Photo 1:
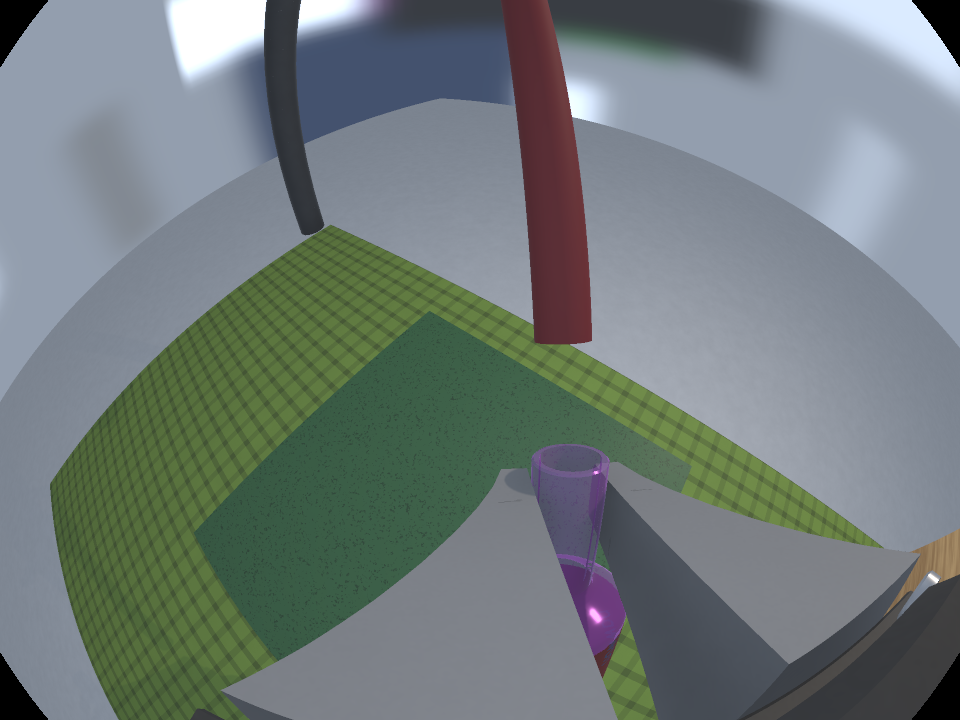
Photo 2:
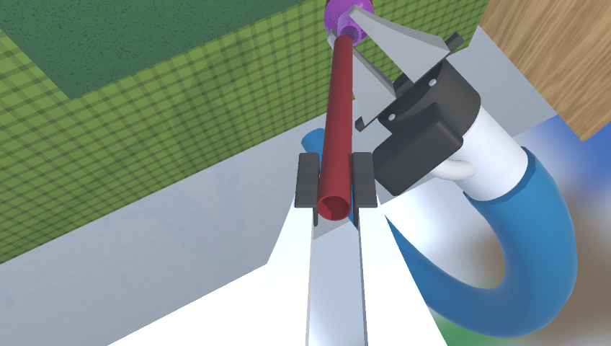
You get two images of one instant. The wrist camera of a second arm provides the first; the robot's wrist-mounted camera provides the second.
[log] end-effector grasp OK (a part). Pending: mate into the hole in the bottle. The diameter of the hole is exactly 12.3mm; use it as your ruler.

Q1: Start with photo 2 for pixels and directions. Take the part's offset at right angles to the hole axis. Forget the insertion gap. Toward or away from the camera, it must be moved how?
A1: Away from the camera
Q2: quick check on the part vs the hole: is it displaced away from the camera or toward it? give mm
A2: toward the camera, 1.6 mm
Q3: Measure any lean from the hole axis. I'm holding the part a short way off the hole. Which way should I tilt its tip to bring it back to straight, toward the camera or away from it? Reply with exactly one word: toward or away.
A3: away
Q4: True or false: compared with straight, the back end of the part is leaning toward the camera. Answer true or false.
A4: false
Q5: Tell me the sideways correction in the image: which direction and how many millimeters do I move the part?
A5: Right, 3.5 mm
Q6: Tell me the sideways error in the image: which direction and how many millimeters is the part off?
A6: Left, 3.5 mm
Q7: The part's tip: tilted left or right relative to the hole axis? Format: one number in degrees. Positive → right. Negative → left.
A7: 1
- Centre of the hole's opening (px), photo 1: (570, 457)
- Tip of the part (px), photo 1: (563, 340)
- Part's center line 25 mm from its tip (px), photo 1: (555, 208)
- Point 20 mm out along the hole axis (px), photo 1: (575, 353)
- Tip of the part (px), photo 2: (343, 44)
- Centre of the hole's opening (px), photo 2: (349, 35)
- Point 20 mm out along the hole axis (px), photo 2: (349, 45)
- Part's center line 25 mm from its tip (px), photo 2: (342, 60)
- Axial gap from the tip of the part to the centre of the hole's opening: 22.1 mm
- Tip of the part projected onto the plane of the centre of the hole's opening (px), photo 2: (343, 33)
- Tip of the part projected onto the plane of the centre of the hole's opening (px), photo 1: (560, 450)
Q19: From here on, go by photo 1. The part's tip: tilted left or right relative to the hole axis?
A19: Right
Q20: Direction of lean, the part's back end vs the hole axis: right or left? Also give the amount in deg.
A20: 2° left
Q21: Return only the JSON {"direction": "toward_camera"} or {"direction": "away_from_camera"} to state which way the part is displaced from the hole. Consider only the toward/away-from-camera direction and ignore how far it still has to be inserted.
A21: {"direction": "away_from_camera"}
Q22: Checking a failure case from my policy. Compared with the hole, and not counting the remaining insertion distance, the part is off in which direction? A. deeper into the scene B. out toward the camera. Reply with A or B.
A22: A
